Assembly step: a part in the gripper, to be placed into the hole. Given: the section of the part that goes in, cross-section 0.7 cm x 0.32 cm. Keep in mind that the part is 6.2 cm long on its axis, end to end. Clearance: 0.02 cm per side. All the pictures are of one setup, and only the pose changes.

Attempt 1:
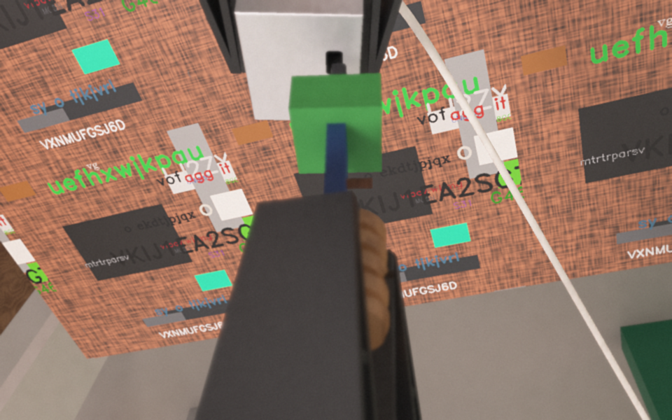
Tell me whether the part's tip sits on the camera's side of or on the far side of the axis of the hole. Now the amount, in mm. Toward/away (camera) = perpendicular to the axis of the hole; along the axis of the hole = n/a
Camera's side, 0.1 mm

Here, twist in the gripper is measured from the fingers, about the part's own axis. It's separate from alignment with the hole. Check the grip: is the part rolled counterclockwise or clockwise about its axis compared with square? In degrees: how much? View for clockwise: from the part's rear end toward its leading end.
Clockwise, 15.5°

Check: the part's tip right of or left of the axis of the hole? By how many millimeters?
Right, 1.2 mm
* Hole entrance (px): (334, 63)
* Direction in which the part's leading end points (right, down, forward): [0.02, -0.80, 0.60]
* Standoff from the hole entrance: 3.6 mm

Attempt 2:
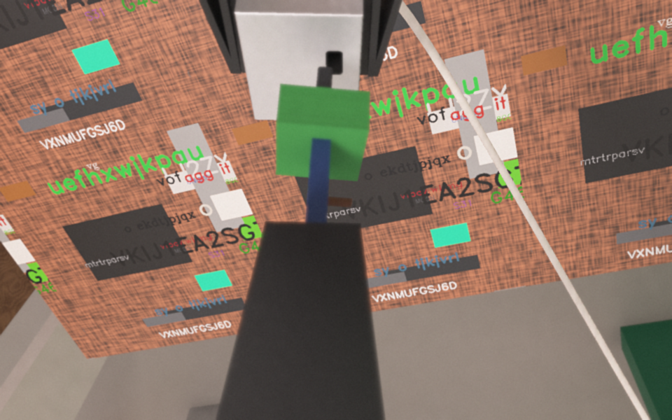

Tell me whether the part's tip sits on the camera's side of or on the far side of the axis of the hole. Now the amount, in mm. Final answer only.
Camera's side, 0.8 mm

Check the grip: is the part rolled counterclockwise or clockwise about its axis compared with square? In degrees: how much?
Clockwise, 5.1°

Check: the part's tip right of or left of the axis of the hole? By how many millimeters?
Left, 2.1 mm
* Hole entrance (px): (334, 63)
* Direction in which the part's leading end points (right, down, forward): [0.04, -0.88, 0.48]
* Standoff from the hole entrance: 4.9 mm

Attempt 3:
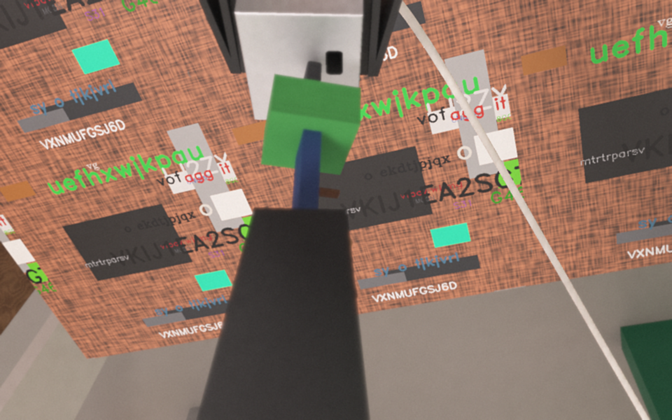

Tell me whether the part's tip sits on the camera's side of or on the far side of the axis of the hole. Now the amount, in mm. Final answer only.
Far side, 1.2 mm

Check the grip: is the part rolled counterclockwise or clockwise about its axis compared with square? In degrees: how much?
Clockwise, 11.9°

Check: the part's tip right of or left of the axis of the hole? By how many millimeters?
Left, 4.8 mm
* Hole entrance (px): (334, 63)
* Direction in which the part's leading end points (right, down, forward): [0.02, -0.87, 0.49]
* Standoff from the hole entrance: 1.8 mm

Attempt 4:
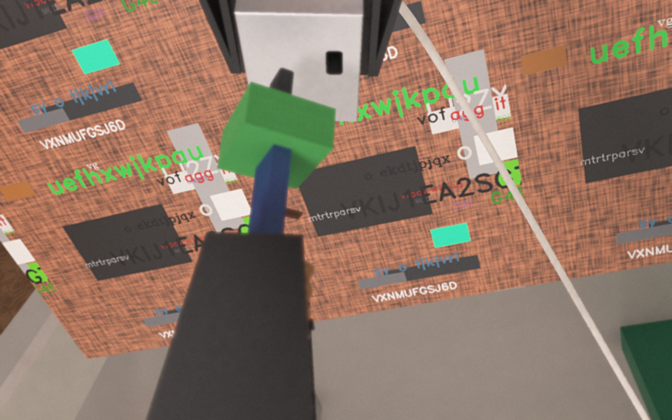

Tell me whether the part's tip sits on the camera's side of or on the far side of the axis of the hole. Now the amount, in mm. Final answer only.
Camera's side, 2.2 mm

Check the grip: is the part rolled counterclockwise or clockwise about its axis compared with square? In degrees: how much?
Clockwise, 25.6°

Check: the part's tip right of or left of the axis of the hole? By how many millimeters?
Left, 11.2 mm
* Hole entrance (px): (334, 63)
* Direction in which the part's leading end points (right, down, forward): [0.05, -0.90, 0.44]
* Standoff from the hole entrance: 7.5 mm

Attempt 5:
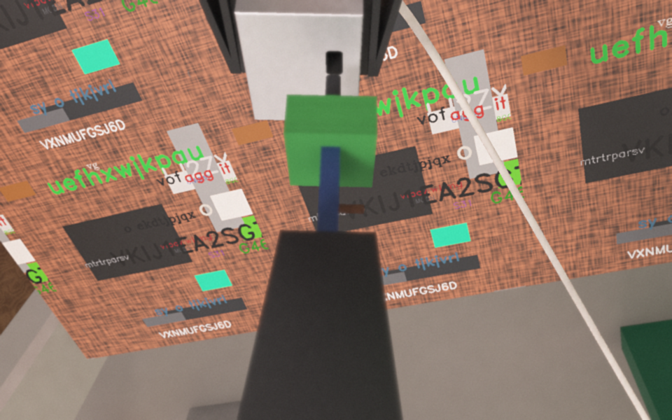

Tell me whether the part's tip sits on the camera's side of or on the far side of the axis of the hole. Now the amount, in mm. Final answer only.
0.0 mm

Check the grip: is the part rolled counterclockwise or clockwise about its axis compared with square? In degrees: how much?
0.0°

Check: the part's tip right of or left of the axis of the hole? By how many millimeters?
0.0 mm
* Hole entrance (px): (334, 63)
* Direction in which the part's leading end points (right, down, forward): [0.03, -0.87, 0.49]
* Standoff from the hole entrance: 6.4 mm

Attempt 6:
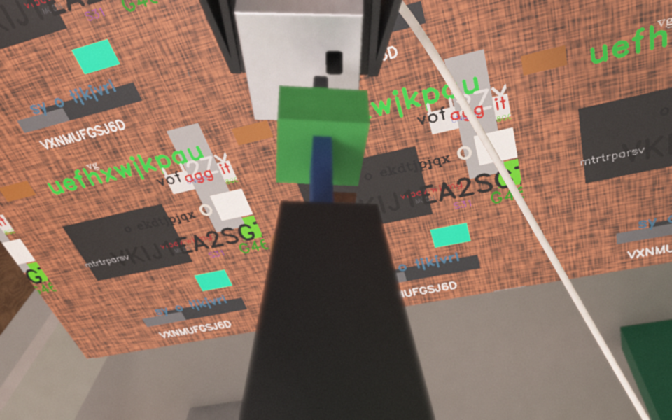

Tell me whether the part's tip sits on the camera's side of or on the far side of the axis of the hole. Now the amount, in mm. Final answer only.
Far side, 2.3 mm

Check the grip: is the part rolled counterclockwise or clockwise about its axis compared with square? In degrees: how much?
0.0°

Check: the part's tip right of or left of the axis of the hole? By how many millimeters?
Left, 3.0 mm
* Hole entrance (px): (334, 63)
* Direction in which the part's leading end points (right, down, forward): [-0.02, -0.80, 0.60]
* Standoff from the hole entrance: 5.2 mm

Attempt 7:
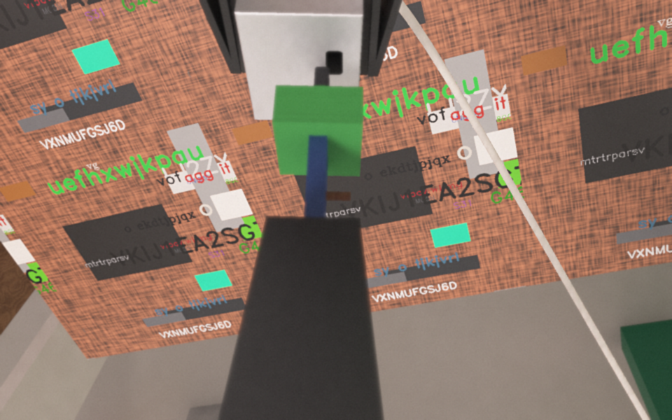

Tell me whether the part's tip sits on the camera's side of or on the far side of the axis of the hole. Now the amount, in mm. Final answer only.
Far side, 1.8 mm

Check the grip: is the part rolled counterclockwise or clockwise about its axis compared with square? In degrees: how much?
0.0°

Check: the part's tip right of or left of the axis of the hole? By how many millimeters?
Left, 2.5 mm
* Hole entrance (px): (334, 63)
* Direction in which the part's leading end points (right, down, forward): [0.03, -0.87, 0.49]
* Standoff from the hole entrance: 2.6 mm

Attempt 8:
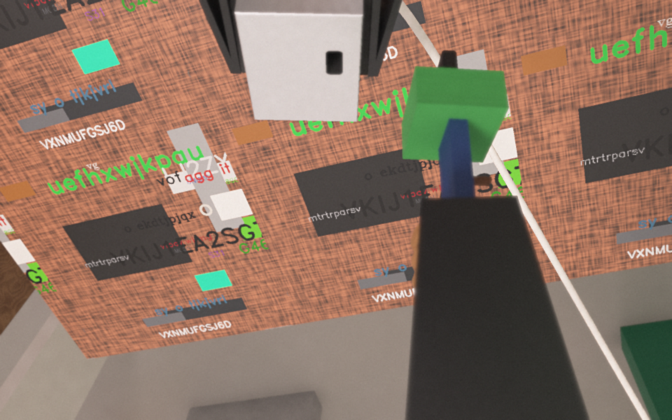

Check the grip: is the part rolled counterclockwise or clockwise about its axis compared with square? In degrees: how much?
Clockwise, 9.0°

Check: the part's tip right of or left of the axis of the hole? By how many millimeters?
Right, 24.8 mm
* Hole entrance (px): (334, 63)
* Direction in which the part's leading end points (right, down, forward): [0.03, -0.87, 0.49]
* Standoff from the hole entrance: 0.2 mm
